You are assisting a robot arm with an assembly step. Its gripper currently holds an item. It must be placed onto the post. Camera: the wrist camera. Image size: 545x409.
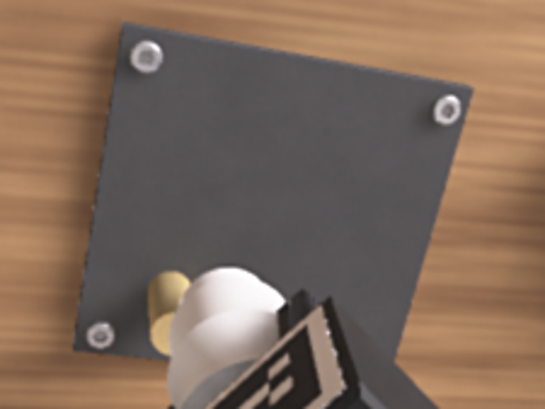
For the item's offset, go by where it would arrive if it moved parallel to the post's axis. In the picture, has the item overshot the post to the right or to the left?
It has overshot to the right.
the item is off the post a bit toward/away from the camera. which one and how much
toward, 3.8 mm
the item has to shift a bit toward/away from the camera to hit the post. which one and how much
away, 3.8 mm
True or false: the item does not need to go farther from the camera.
False
